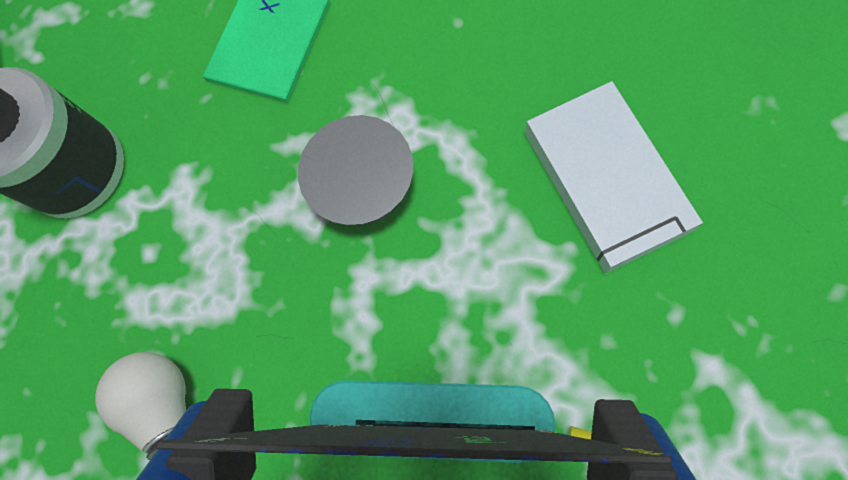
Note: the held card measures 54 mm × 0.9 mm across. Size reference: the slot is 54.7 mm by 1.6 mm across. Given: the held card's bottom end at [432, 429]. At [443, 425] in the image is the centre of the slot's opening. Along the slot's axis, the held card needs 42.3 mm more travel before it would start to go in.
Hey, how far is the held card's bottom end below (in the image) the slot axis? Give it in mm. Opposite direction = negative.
+0.1
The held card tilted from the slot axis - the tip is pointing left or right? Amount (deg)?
Left, 4°
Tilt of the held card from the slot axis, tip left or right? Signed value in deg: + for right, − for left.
-4
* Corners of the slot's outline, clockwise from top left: [358, 419], [532, 426], [532, 431], [357, 425]
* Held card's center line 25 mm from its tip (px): [428, 432]
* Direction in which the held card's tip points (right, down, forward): [0.04, 0.27, 0.96]
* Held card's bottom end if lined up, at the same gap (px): [431, 428]
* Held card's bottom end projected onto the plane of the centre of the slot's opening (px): [444, 426]
